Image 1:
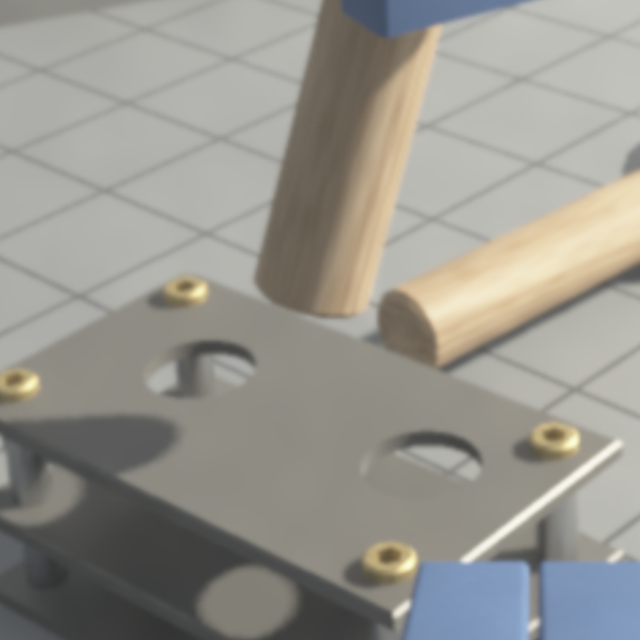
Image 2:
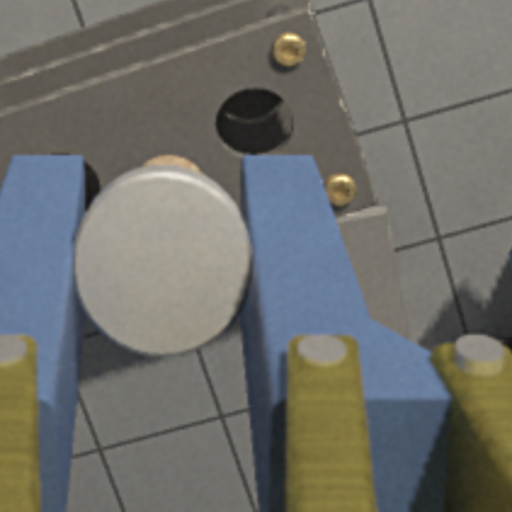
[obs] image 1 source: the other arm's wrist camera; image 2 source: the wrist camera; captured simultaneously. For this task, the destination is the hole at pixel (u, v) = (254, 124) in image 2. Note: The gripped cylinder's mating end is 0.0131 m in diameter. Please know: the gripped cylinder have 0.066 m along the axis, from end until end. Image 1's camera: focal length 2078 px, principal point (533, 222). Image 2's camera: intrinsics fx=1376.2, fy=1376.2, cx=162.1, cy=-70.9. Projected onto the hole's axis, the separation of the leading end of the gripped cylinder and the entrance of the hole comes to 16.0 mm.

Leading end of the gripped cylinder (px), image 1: (308, 299)
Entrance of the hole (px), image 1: (421, 464)
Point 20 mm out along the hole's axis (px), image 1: (410, 308)
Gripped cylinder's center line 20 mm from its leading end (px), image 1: (351, 131)
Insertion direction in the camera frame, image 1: [0.03, 0.89, 0.46]
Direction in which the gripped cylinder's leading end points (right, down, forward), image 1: [-0.26, 0.93, 0.26]
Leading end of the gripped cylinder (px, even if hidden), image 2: (168, 195)
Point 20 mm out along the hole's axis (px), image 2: (262, 177)
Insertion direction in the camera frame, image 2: [0.00, -0.29, 0.96]
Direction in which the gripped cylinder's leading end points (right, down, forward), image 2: [0.02, 0.07, 1.00]
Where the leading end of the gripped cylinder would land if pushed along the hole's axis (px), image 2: (168, 152)
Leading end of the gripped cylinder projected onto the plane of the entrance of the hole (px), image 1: (320, 419)
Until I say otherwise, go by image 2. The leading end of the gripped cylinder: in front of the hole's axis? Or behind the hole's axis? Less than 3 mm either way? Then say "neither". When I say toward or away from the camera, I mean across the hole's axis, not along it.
Behind
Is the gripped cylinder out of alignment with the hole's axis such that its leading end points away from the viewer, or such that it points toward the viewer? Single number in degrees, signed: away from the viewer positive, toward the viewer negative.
21
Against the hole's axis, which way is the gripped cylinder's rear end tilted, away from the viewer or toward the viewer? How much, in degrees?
21 degrees toward
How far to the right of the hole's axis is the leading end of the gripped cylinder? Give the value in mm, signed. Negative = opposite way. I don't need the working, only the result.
-15.2
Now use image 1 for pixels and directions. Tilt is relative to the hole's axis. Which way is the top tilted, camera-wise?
Away from the camera.
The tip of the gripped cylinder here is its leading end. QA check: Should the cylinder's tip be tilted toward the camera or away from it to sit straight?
The tip should be tilted 10° away from the camera.
